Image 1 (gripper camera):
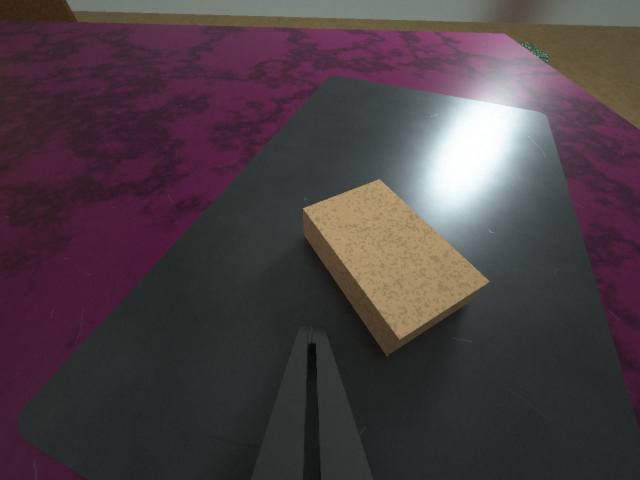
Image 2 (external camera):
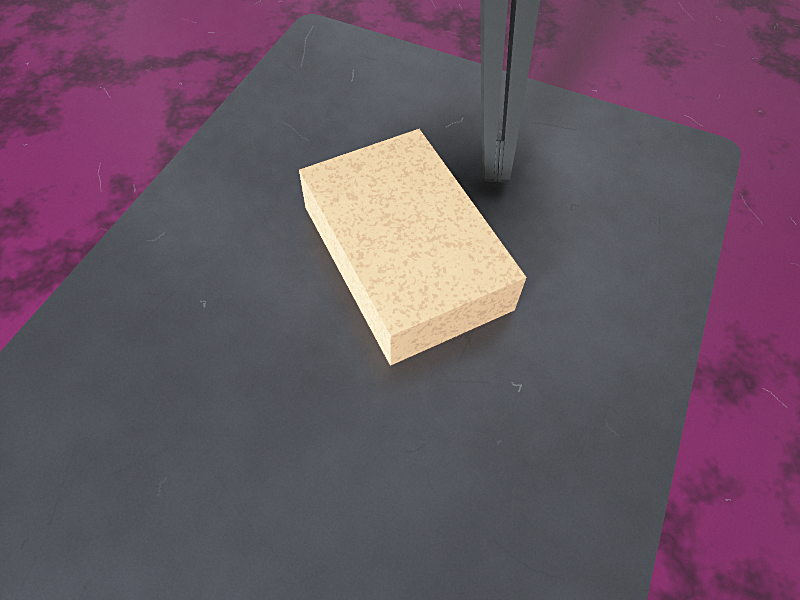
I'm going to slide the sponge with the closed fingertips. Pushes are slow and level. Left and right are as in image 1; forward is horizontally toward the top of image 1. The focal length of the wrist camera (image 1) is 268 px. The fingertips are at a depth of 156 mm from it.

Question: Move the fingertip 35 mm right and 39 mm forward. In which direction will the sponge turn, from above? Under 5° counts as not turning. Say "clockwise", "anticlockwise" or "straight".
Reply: straight
